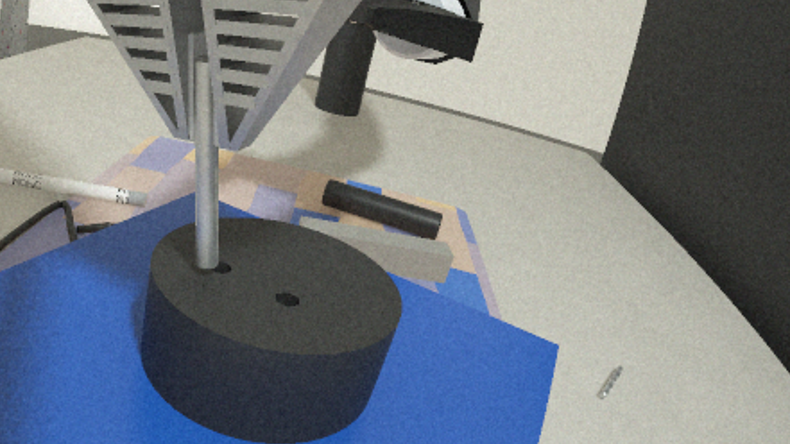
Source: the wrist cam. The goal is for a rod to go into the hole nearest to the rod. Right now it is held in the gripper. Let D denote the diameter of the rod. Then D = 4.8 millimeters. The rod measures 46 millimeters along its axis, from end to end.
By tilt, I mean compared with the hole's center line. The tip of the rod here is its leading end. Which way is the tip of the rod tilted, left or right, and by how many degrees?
Right, 9 degrees
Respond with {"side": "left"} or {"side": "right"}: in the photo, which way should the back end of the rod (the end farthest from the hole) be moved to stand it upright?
{"side": "right"}
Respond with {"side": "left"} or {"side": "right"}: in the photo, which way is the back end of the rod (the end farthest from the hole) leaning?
{"side": "left"}
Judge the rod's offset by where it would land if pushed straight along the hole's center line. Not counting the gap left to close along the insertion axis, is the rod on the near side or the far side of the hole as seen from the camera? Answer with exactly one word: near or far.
near
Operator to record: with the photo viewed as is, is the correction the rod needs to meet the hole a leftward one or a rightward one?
Rightward
